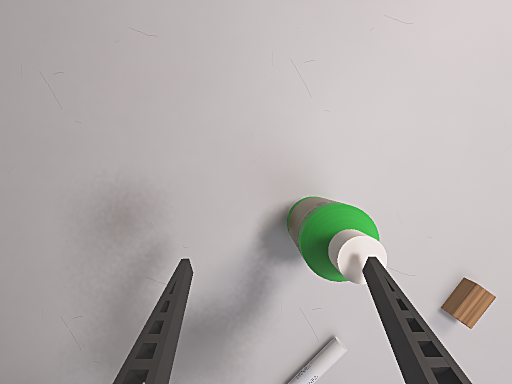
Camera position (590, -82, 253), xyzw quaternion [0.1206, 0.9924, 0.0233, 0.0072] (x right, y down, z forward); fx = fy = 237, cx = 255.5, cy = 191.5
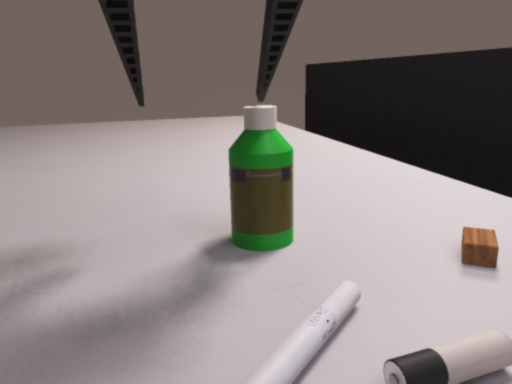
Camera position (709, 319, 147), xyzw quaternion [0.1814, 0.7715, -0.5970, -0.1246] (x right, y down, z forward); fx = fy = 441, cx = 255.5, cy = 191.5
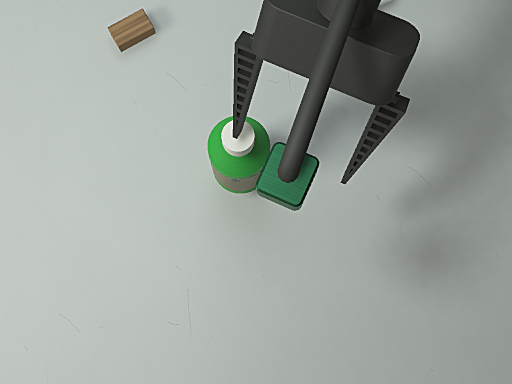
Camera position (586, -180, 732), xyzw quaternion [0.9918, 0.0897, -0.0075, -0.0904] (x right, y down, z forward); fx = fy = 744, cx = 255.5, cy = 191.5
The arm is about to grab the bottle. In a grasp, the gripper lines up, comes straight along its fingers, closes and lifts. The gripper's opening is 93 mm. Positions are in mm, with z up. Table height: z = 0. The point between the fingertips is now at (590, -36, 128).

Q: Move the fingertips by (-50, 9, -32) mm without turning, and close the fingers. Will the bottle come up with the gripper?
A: Yes

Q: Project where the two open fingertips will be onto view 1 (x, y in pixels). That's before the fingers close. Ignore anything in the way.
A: (280, 244) and (420, 242)
